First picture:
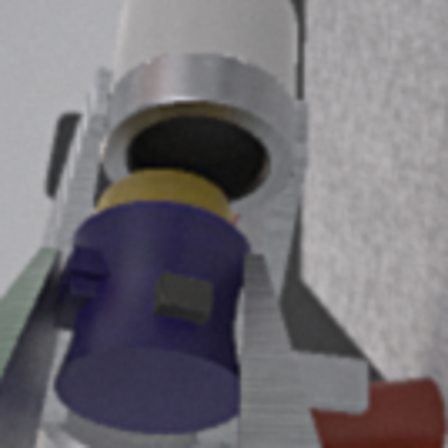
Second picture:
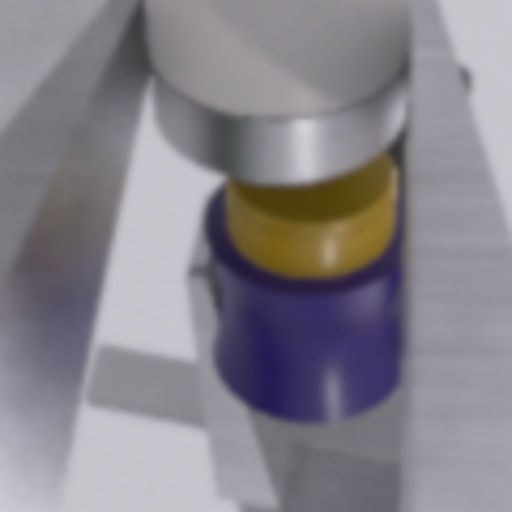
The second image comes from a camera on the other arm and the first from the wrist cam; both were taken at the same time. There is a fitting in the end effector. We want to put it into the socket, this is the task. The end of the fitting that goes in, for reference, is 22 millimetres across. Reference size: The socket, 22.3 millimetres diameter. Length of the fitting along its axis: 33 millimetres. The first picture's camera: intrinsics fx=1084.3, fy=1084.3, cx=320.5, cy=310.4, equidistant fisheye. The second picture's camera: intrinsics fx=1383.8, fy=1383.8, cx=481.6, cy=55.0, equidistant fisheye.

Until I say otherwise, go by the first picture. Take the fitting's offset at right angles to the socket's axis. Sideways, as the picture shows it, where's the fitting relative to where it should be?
Too far left

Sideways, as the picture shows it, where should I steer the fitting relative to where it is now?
Further right

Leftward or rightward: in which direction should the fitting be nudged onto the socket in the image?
Rightward

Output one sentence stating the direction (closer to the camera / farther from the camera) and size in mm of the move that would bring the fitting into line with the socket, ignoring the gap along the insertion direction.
Move it 3.0 mm closer to the camera.

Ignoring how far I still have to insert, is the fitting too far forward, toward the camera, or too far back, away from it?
It's too far back.
